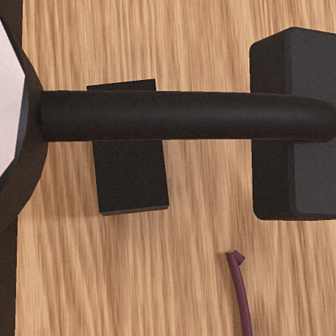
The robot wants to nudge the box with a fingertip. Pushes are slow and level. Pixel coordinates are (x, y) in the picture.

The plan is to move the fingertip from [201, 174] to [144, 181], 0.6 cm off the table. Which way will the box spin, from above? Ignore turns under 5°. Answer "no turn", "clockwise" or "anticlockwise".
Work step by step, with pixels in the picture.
In the picture, it goes mostly left.
The center of mass is at [128, 150].
The push's line passes below the center of mass.
Pushing left, below the center of mass, turns it clockwise.
Answer: clockwise
